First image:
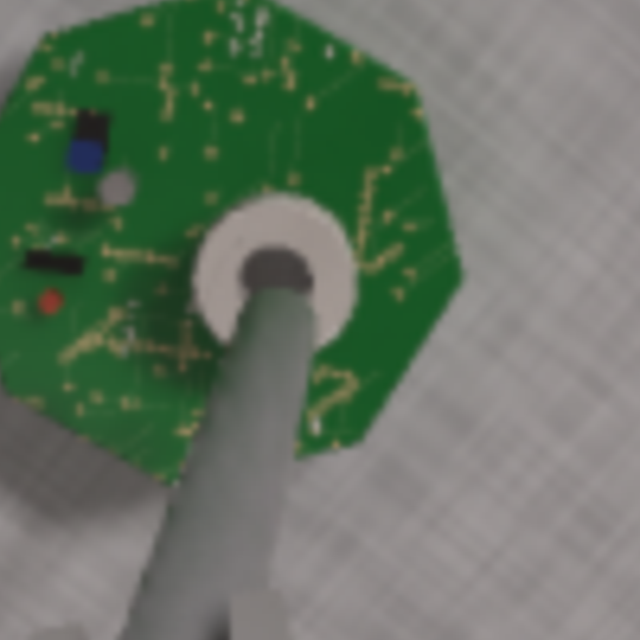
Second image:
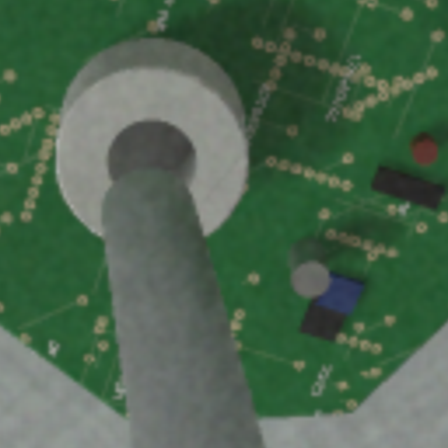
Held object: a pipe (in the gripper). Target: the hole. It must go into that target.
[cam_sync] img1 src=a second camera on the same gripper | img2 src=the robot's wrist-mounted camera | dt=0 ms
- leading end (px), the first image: [277, 325]
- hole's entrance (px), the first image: [275, 282]
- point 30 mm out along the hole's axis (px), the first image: [271, 321]
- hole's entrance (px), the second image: [152, 163]
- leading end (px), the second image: [148, 213]
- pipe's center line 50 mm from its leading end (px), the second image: [184, 384]
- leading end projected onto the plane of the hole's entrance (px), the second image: [150, 147]
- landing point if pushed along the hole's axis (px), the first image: [279, 296]
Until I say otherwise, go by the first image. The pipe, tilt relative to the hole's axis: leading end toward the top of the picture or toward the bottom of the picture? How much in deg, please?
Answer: up, 5 degrees
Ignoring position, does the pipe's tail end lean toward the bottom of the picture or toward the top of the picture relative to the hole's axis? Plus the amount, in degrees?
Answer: down, 5 degrees
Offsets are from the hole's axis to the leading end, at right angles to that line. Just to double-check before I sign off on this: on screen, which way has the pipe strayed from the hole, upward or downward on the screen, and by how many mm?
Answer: Downward, 2.1 mm
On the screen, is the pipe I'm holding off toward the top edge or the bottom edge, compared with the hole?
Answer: bottom
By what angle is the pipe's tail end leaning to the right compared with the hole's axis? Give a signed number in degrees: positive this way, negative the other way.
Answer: -4
